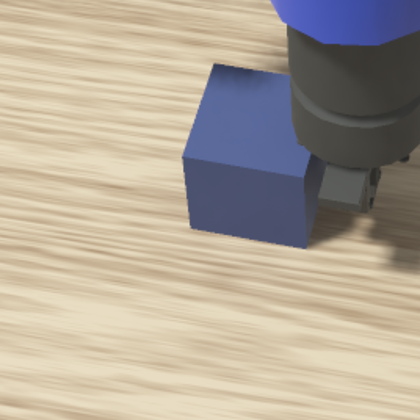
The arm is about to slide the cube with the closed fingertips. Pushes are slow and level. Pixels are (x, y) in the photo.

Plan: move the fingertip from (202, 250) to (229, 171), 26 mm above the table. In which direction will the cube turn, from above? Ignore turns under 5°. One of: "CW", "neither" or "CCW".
CW
